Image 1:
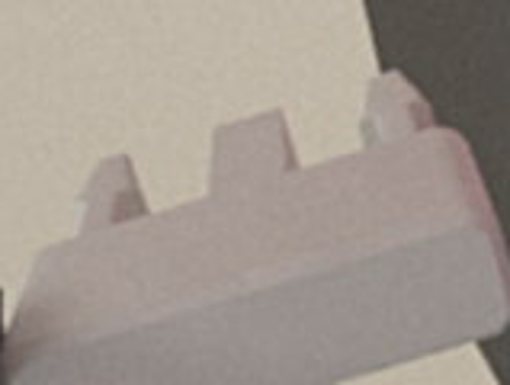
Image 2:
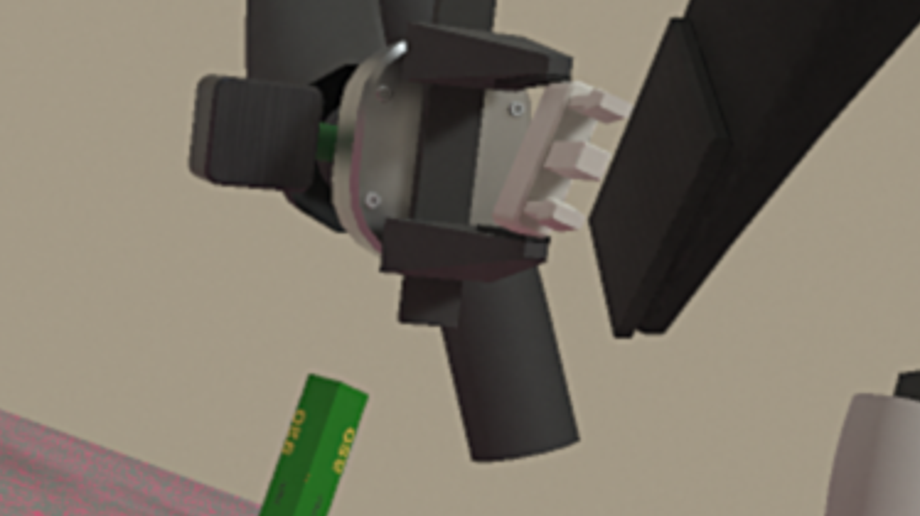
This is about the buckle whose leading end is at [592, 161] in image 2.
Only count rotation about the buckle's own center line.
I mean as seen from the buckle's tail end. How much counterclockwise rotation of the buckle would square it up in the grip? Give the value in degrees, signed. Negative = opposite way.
-17
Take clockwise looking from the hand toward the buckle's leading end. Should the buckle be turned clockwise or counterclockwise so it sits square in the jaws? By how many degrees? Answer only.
Clockwise, 17°
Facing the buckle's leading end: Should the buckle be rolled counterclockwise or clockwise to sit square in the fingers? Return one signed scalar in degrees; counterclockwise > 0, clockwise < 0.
17
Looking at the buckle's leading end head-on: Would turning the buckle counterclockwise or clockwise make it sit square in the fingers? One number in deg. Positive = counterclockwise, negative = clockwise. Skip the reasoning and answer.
17
